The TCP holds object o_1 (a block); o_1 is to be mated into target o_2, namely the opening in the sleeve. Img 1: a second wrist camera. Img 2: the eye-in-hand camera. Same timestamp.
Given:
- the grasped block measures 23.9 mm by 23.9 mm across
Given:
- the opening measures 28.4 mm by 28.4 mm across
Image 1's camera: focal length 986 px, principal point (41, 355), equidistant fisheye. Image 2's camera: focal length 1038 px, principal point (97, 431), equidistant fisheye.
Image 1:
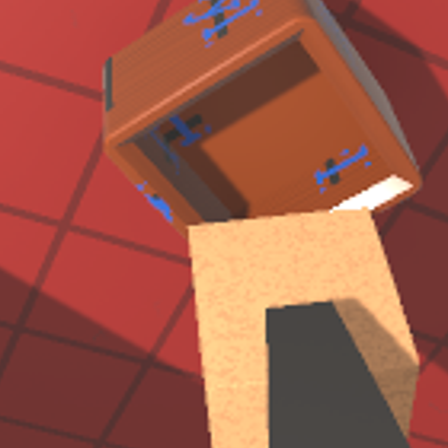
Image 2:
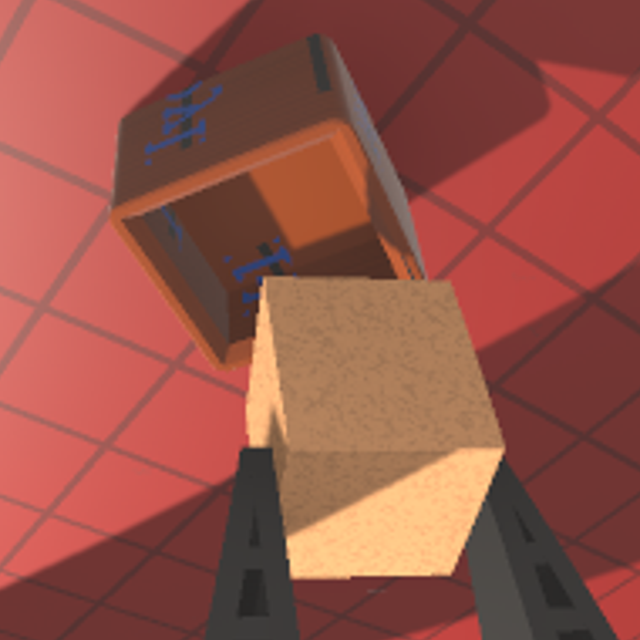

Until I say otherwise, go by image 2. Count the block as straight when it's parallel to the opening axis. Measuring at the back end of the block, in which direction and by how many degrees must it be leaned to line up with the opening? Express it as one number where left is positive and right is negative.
+3°
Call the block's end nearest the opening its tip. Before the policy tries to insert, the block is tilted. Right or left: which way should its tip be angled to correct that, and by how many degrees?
Right, 3 degrees
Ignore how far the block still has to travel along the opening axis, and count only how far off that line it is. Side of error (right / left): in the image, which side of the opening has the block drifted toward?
Right
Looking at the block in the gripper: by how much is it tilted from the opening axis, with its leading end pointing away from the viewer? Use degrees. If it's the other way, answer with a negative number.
1
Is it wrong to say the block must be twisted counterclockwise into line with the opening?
No
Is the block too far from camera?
Yes
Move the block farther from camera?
No
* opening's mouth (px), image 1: (269, 165)
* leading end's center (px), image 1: (279, 280)
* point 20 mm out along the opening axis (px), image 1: (289, 251)
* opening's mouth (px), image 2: (276, 258)
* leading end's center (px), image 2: (344, 348)
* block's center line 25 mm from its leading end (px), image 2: (374, 499)
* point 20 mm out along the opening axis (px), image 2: (285, 359)
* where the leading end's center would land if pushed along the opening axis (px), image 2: (332, 266)
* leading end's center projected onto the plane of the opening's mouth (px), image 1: (265, 209)
